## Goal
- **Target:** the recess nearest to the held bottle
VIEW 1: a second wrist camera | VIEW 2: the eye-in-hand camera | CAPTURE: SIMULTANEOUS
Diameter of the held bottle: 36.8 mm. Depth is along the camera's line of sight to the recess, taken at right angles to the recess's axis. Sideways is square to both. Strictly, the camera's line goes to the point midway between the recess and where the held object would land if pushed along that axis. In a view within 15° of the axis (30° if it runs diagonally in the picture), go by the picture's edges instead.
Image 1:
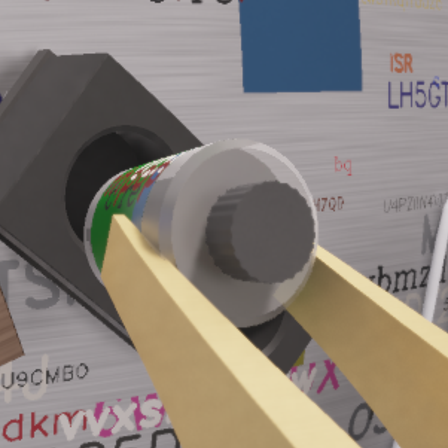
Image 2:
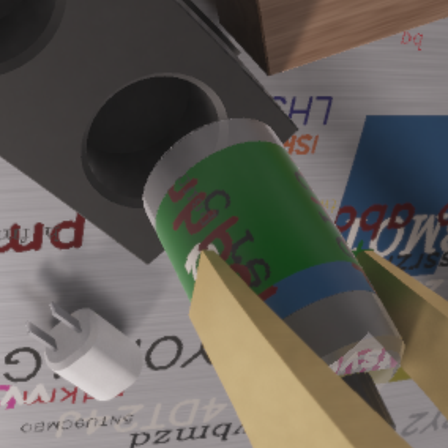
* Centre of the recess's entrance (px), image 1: (124, 195)
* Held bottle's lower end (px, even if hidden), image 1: (145, 235)
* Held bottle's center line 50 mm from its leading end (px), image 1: (219, 233)
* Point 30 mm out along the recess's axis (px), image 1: (173, 212)
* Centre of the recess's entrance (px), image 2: (156, 143)
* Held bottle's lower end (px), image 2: (208, 170)
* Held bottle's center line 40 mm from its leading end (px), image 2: (284, 304)
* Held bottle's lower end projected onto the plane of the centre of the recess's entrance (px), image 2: (177, 120)
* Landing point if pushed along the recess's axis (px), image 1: (110, 220)

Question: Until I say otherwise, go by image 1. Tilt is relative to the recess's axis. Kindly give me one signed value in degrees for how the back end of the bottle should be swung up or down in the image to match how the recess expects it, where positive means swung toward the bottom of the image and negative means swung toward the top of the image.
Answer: +8°

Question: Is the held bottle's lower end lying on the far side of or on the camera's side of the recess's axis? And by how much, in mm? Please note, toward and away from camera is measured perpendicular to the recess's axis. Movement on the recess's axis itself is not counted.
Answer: Camera's side, 2 mm

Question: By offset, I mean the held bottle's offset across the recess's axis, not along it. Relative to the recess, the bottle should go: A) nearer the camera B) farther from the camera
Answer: B

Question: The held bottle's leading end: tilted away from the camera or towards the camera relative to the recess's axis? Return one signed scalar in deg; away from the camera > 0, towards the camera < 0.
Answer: 13

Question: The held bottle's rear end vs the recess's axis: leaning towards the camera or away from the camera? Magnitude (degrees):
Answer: Towards, 13 degrees
